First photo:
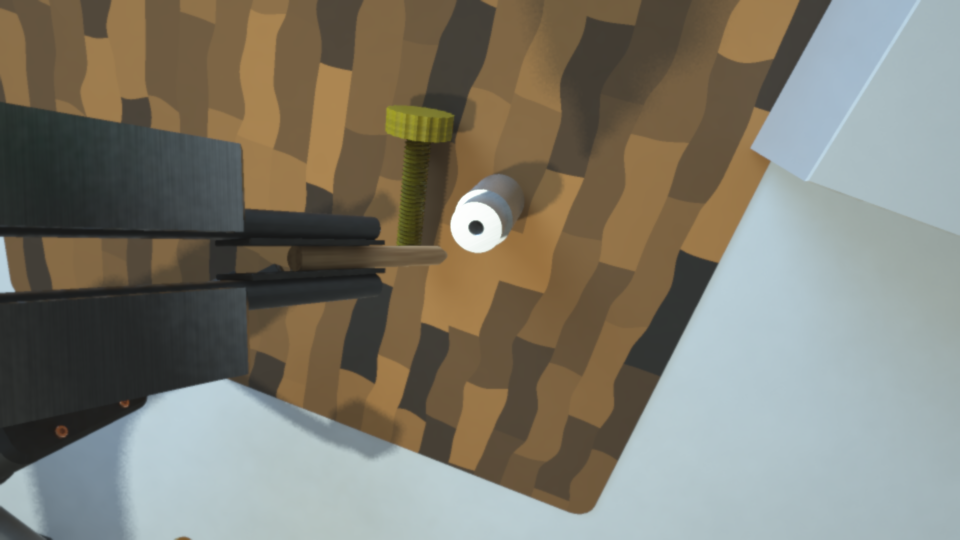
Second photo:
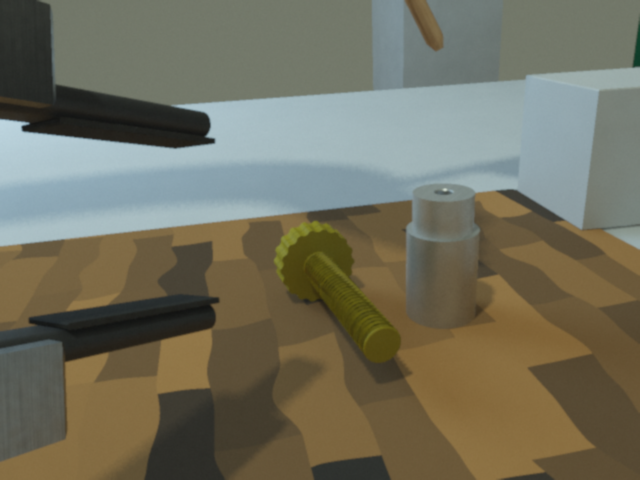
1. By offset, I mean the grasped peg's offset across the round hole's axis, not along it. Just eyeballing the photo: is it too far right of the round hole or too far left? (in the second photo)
It's too far left.
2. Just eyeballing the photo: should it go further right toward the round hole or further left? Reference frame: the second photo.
It should go further right.
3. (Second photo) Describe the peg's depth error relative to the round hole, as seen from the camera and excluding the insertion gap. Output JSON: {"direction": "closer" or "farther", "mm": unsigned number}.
{"direction": "farther", "mm": 4.4}
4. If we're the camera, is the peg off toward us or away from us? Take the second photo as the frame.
away from us
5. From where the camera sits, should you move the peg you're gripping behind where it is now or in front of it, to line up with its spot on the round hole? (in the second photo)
In front
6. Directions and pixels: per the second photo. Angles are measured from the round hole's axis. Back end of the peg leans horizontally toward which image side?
Left
